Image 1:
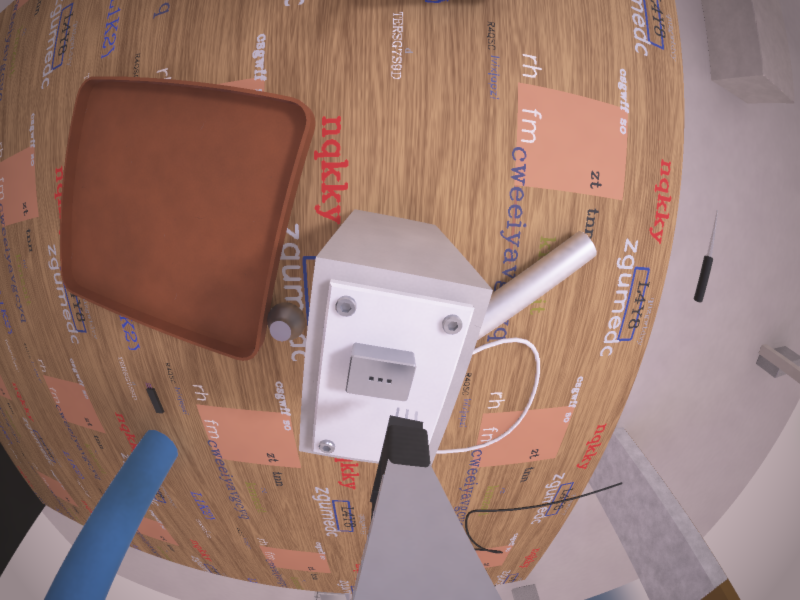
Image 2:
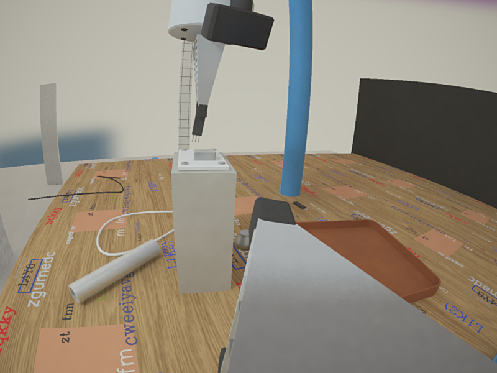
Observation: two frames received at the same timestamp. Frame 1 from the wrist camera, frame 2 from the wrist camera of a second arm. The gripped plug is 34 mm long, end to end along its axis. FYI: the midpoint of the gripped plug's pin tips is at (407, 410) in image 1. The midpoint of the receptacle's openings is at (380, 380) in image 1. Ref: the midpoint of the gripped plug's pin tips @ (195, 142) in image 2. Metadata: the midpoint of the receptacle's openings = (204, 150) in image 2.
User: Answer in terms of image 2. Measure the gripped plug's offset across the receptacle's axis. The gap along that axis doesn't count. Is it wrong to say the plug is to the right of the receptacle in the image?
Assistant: Yes
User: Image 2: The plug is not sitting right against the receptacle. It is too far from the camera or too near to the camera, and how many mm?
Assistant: Too far from the camera, by 3 mm.
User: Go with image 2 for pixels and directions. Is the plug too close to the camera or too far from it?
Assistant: Too far
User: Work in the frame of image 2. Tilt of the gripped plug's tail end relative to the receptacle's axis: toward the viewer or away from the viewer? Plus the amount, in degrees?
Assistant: Toward, 5°
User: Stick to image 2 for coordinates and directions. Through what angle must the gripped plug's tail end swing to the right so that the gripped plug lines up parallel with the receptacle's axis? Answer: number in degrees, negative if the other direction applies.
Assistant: -10
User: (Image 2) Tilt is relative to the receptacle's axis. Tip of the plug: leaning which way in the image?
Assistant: Left
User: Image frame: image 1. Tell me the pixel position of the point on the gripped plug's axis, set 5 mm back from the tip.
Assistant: (405, 420)
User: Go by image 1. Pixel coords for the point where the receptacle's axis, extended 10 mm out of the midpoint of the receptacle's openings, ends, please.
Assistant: (379, 402)
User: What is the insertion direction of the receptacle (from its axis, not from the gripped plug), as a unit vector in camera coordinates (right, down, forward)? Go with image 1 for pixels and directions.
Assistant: [-0.04, -0.36, 0.93]
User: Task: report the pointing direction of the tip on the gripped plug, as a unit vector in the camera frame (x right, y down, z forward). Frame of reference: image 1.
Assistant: [0.10, -0.23, 0.97]
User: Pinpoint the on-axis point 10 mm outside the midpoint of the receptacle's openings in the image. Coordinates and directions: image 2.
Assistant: (205, 139)
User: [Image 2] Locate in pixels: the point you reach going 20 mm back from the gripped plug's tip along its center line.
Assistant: (199, 120)
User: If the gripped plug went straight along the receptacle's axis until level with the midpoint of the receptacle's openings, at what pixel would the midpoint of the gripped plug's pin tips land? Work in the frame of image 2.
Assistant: (195, 149)
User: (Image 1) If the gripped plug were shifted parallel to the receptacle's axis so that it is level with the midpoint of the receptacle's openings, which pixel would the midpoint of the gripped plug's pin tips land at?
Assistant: (405, 395)
